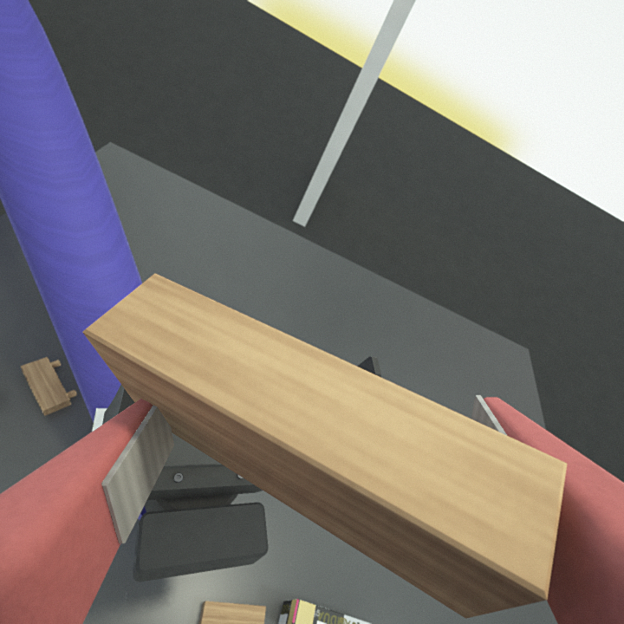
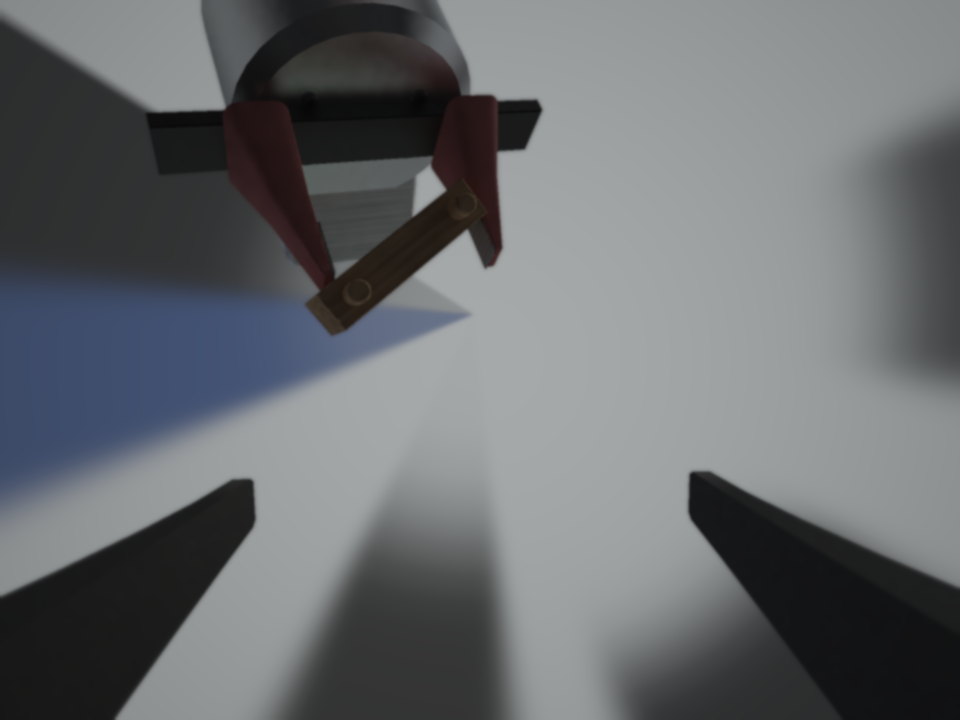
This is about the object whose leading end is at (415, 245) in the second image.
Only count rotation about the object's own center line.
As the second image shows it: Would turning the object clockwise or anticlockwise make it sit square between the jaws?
Clockwise

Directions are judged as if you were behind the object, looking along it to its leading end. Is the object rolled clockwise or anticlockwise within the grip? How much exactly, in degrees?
Clockwise, 30°

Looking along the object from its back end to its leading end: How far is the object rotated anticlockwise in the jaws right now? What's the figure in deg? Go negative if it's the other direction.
-30

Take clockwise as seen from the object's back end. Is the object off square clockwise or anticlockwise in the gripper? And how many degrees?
Clockwise, 30°
